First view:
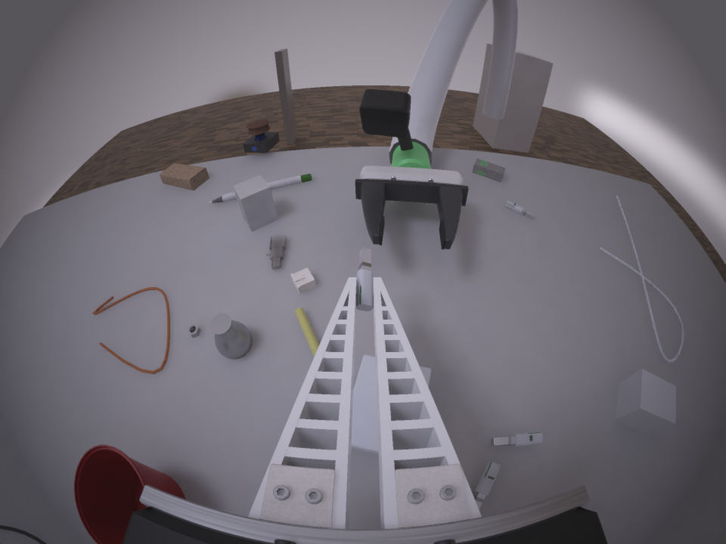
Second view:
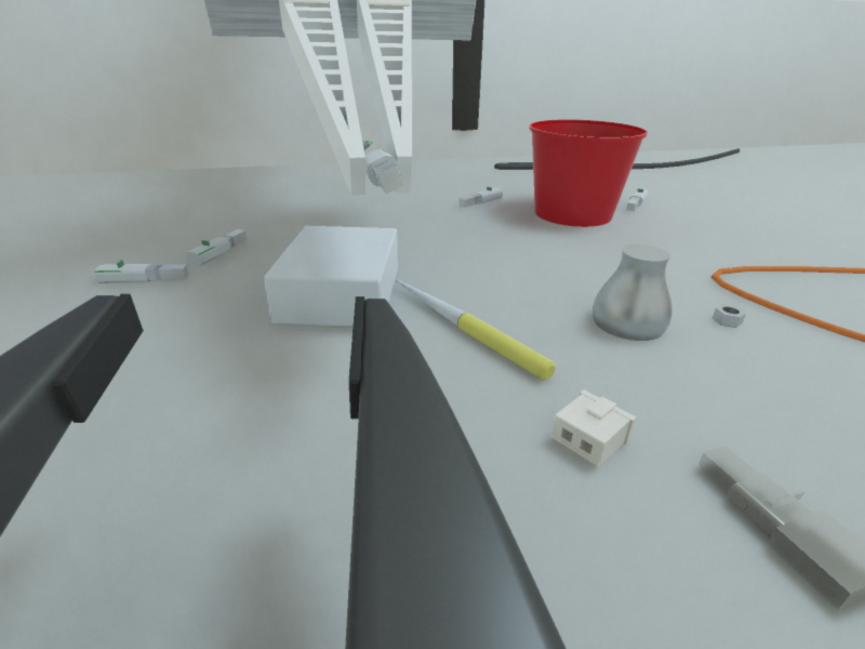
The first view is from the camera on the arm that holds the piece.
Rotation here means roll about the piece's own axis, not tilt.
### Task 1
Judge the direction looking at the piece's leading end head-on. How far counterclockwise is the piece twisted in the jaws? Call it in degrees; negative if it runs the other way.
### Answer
23

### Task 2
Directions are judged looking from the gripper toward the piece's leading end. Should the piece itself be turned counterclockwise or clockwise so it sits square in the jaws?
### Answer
counterclockwise

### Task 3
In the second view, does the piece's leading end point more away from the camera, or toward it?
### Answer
toward
